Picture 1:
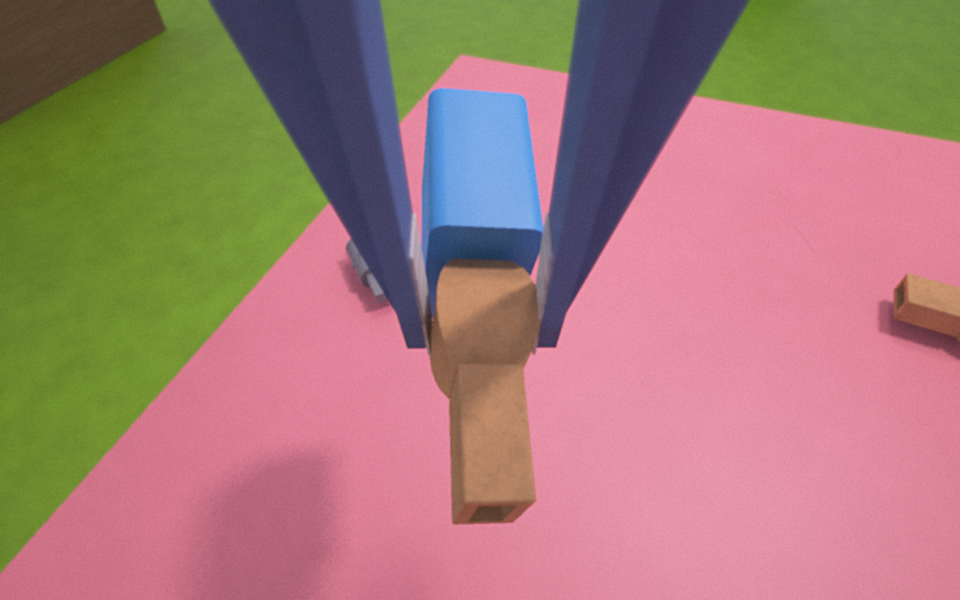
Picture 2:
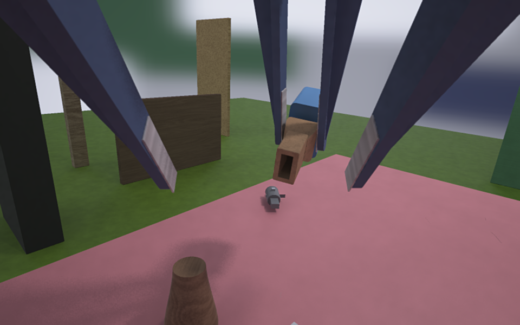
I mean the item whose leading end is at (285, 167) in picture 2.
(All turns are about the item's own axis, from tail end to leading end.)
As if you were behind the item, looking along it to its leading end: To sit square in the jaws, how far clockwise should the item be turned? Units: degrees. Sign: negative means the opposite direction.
8.1
